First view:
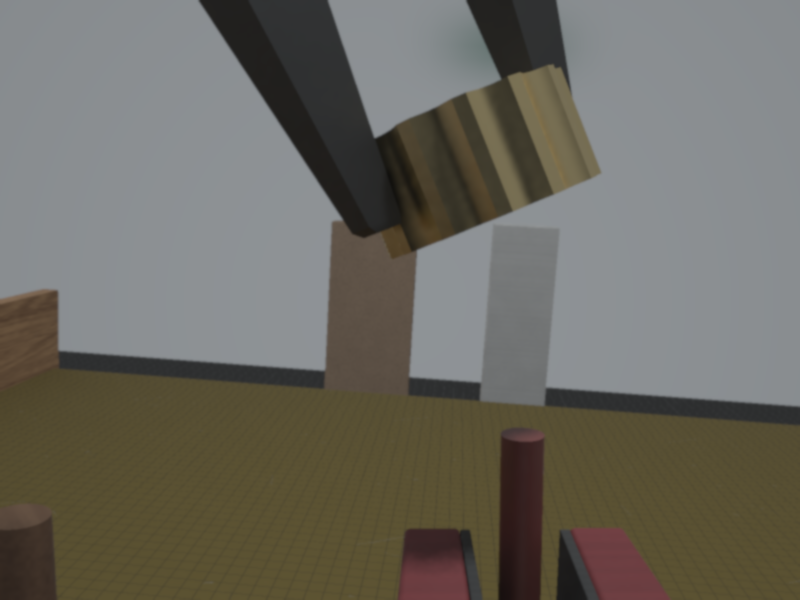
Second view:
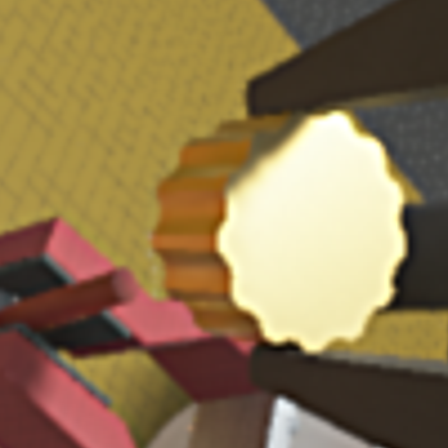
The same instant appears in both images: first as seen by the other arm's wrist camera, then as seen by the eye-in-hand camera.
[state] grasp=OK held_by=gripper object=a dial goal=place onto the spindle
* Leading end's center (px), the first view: (493, 217)
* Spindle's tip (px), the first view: (522, 434)
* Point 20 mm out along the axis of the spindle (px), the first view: (525, 287)
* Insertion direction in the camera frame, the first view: [0.00, 0.99, 0.15]
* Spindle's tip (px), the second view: (125, 284)
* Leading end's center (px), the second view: (244, 230)
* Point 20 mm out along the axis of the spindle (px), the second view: (225, 252)
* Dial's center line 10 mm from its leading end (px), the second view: (291, 230)
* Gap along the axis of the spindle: 29.0 mm
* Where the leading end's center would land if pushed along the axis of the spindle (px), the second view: (94, 281)
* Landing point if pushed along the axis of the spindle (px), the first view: (491, 421)
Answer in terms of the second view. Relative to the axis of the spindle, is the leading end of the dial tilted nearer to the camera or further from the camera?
Further
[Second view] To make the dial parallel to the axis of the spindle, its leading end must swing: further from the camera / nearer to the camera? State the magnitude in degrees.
19° nearer
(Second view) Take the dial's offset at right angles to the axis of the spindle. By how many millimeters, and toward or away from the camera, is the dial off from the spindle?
6.6 mm toward the camera.
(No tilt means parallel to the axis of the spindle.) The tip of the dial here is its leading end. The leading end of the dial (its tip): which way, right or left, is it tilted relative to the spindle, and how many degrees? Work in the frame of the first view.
Right, 22°
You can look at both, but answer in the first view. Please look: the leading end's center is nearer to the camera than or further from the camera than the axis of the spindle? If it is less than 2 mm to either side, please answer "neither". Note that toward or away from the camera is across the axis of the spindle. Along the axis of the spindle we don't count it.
Further
